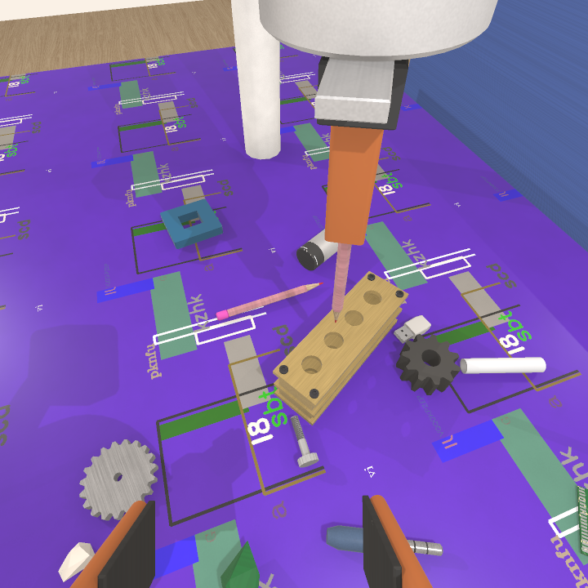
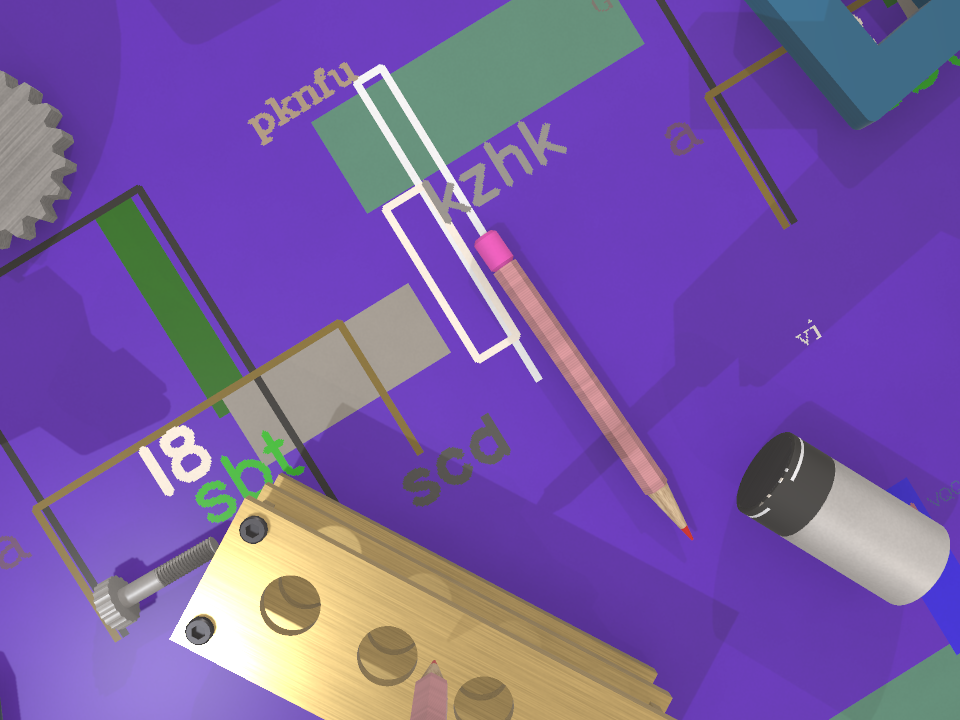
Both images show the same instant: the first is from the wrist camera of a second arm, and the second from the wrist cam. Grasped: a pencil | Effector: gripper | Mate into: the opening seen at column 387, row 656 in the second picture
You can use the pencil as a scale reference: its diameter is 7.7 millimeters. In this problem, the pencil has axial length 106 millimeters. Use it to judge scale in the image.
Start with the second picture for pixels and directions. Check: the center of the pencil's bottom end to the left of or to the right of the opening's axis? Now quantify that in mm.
Right, 11 mm
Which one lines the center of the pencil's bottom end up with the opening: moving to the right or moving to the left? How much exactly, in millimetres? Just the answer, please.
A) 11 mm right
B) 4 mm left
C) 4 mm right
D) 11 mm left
D
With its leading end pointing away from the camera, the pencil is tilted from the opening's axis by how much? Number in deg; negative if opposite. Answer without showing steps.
+2
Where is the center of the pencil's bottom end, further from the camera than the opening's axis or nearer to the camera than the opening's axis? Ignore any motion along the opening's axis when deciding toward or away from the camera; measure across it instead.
Nearer
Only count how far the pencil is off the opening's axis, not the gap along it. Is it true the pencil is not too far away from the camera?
Yes
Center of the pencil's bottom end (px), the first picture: (335, 322)
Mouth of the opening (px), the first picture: (333, 340)
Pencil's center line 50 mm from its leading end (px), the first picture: (340, 279)
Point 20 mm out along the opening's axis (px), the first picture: (336, 325)
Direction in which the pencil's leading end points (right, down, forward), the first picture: [0.03, 0.60, 0.80]
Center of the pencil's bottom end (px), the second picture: (434, 661)
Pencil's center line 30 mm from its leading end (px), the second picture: (429, 711)
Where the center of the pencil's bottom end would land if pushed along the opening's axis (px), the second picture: (435, 651)
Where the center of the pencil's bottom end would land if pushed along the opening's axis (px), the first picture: (334, 327)
